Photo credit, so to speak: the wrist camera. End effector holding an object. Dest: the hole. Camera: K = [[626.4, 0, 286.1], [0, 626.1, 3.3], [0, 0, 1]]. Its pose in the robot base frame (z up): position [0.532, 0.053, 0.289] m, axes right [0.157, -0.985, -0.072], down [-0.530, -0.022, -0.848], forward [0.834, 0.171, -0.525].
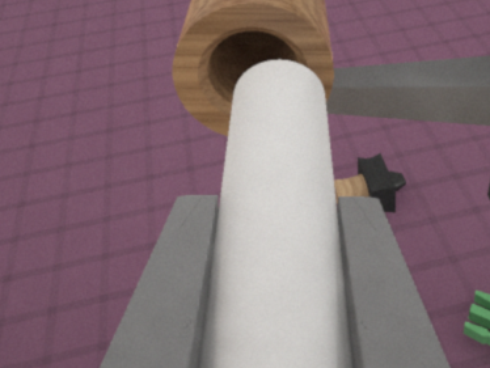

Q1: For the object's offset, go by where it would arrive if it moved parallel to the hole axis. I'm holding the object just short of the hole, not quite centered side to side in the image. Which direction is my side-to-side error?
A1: Rightward.
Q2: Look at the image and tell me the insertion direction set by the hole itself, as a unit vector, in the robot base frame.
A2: [0.98, 0.17, -0.10]
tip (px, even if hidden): (279, 92)
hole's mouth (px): (253, 75)
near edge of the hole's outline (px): (254, 35)
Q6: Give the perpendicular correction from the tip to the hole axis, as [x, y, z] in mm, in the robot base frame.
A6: [-0.4, 4.1, 2.5]
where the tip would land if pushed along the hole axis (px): (279, 87)
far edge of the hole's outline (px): (251, 113)
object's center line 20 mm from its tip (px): (278, 174)
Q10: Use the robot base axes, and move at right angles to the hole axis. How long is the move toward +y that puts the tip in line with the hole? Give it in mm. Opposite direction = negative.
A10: 4.1
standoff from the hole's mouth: 1.5 mm
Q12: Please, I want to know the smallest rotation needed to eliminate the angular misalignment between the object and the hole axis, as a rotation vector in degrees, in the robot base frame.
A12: [0, 0, 0]
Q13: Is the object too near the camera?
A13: No
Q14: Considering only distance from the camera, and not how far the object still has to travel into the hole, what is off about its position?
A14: It is too far from the camera
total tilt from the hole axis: 0°
